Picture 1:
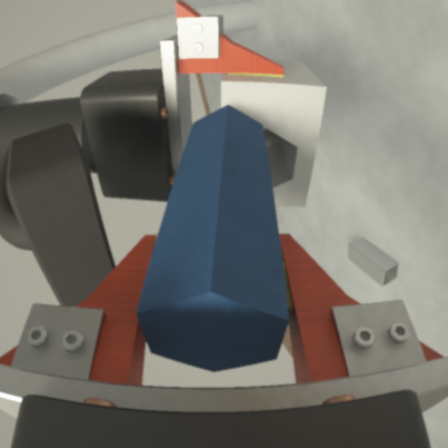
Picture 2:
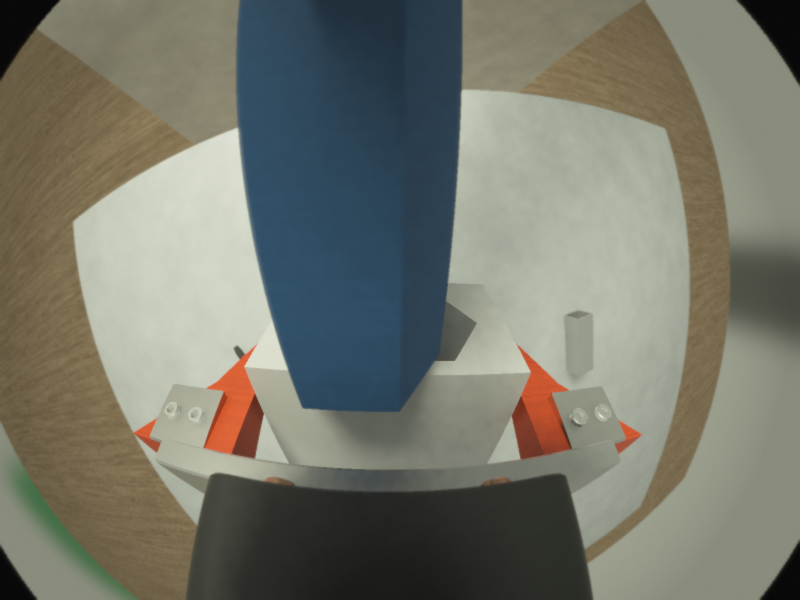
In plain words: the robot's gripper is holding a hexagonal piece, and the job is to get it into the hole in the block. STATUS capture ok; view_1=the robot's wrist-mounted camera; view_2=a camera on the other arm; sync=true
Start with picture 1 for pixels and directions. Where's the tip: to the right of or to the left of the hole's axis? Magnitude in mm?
Left, 14 mm
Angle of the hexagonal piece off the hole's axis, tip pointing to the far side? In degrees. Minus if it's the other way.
1
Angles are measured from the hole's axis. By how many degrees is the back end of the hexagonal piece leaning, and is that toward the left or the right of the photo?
2°, toward the left.
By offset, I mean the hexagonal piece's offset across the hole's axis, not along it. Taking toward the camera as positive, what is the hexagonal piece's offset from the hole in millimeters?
14 mm
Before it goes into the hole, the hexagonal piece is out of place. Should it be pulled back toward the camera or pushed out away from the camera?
Pushed out
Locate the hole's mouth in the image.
(263, 162)
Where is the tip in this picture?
(227, 141)
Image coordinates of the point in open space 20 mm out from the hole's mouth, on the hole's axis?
(268, 188)
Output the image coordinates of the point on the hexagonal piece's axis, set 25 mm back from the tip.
(225, 171)
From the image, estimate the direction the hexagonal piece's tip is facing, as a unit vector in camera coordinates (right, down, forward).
[0.04, -0.64, 0.77]
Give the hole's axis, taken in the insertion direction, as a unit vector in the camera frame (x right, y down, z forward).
[0.00, -0.65, 0.76]
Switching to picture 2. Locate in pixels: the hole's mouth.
(412, 322)
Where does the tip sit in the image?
(357, 354)
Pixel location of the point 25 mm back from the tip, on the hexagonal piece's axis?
(347, 230)
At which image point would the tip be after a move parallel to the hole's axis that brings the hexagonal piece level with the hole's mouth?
(358, 364)
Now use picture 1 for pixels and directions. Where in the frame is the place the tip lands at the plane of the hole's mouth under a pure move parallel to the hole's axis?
(227, 138)
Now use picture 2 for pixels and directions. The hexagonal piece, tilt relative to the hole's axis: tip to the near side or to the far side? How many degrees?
Far side, 2°
